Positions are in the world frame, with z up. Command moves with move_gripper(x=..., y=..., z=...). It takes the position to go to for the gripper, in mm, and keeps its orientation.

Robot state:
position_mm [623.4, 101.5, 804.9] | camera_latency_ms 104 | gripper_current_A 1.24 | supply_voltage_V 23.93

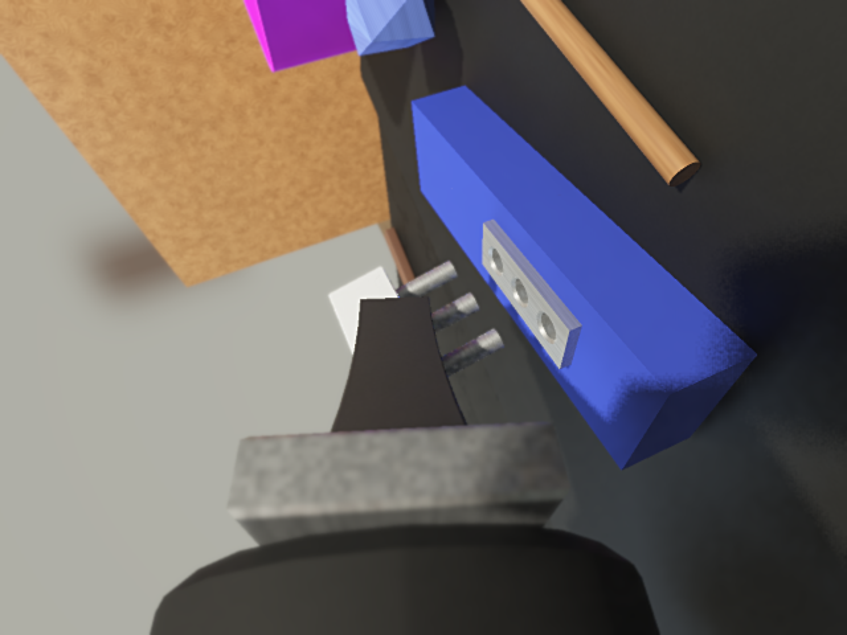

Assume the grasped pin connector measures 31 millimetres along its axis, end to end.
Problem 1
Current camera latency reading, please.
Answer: 104 ms

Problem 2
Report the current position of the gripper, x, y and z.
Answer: [623.4, 101.5, 804.9]
